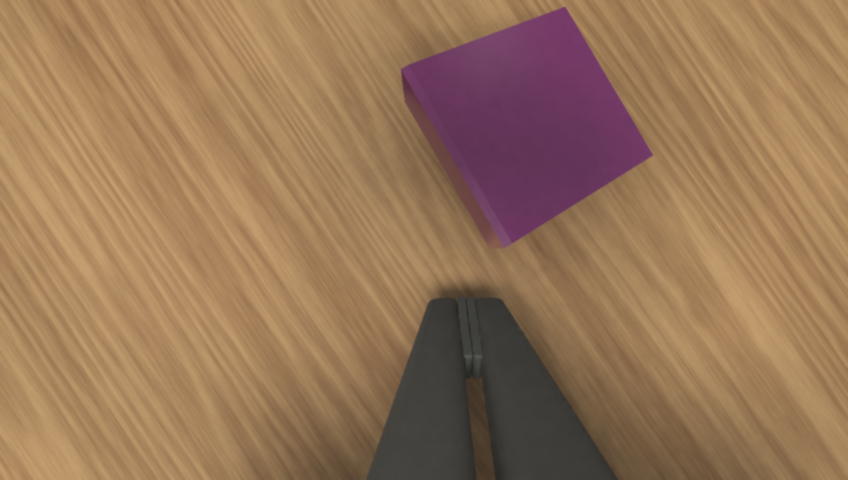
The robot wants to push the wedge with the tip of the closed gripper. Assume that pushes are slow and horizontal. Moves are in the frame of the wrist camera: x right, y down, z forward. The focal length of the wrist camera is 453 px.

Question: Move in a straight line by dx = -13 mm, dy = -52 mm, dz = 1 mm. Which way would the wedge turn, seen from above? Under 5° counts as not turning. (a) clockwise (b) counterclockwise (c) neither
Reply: a

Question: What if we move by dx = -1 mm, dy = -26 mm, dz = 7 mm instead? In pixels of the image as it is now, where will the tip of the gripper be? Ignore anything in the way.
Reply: (457, 203)

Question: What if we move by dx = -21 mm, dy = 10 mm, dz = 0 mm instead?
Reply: (378, 347)
